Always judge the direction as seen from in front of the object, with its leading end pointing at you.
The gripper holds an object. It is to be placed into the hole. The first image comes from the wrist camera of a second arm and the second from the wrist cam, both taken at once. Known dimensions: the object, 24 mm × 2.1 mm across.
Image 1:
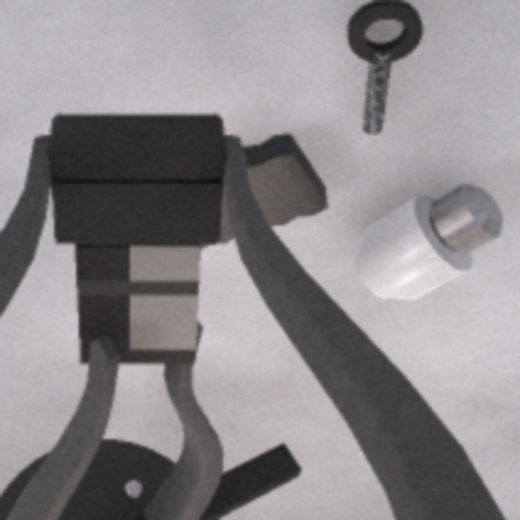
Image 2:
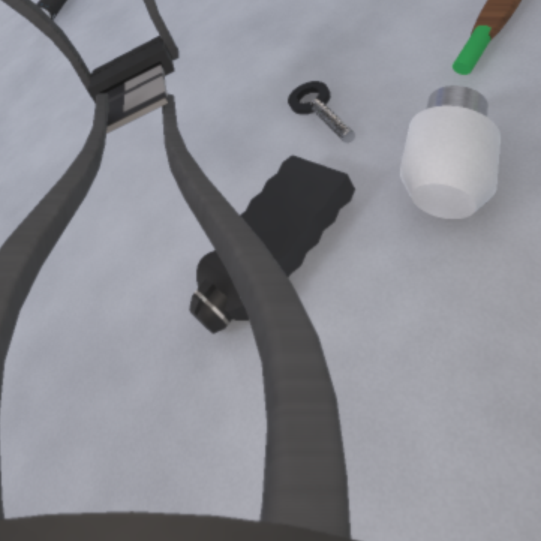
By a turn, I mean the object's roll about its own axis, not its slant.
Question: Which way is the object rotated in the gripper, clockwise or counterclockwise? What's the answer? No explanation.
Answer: Clockwise
